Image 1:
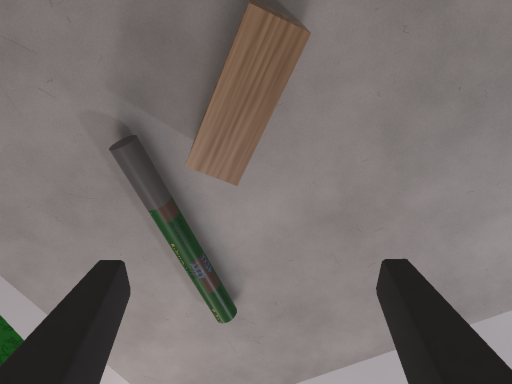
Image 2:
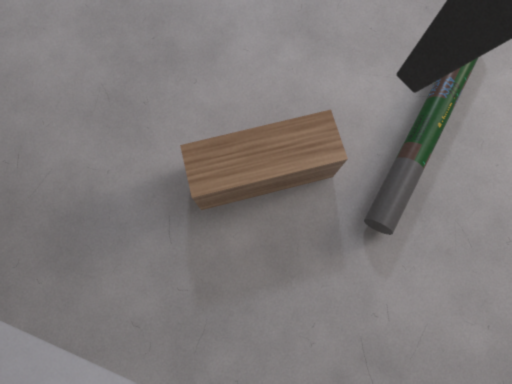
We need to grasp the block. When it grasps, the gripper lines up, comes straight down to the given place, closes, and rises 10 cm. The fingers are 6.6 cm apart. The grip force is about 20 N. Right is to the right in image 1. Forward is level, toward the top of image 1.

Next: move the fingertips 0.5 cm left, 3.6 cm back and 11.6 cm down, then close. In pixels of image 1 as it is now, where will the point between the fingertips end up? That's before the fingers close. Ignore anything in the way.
(244, 182)

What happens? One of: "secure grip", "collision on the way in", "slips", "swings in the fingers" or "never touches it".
never touches it
